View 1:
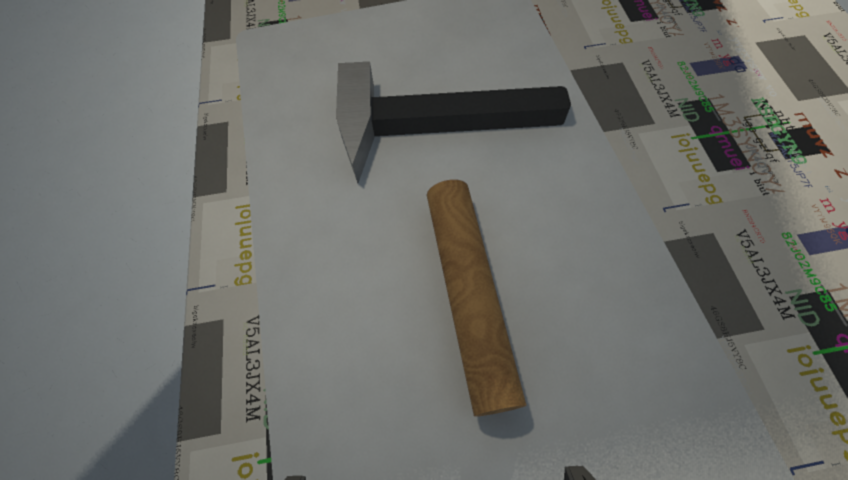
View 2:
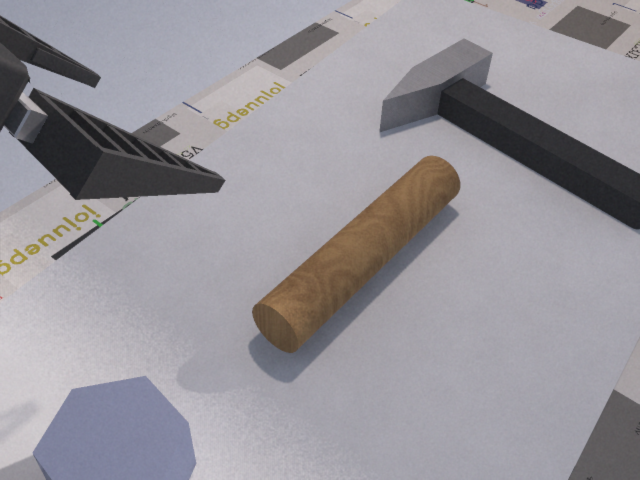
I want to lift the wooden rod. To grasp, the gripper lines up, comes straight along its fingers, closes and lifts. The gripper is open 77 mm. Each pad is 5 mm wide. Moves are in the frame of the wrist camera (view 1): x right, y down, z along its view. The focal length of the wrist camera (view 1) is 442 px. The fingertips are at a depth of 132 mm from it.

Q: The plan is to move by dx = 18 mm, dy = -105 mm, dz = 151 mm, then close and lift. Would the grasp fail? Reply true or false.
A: true

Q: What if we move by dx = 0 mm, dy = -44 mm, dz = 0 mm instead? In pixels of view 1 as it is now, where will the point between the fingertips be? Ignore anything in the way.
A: [435, 331]
